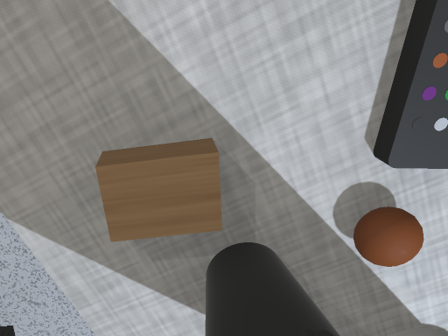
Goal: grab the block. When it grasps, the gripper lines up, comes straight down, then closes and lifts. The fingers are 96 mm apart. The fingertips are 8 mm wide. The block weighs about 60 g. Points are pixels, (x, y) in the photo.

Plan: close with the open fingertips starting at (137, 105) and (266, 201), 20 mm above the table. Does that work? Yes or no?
No
